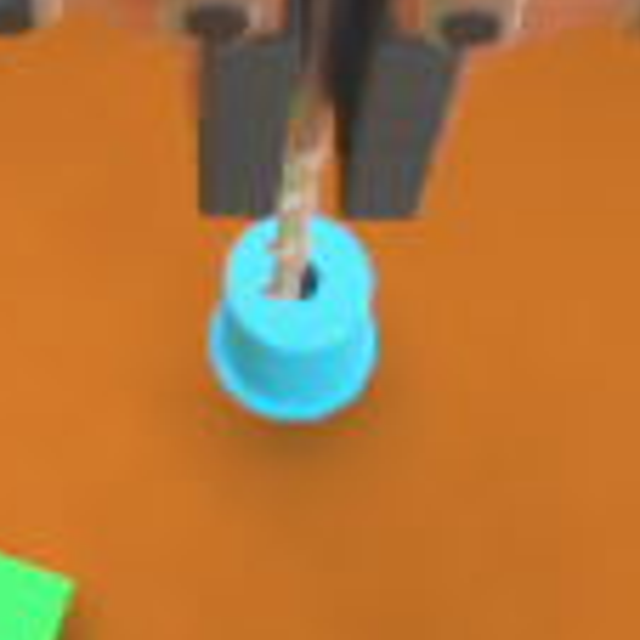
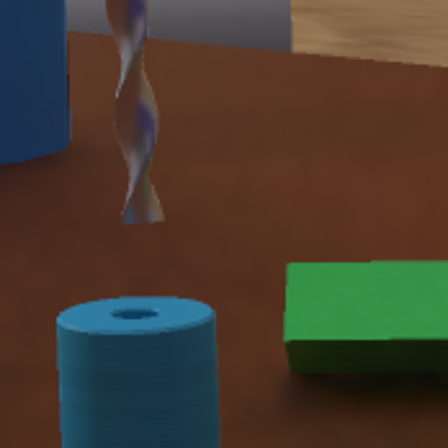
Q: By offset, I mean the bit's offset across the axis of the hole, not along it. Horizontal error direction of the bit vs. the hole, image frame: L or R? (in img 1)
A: L
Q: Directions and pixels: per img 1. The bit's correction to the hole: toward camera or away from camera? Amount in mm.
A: Away from camera, 6 mm.
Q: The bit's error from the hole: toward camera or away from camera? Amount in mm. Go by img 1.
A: Toward camera, 6 mm.
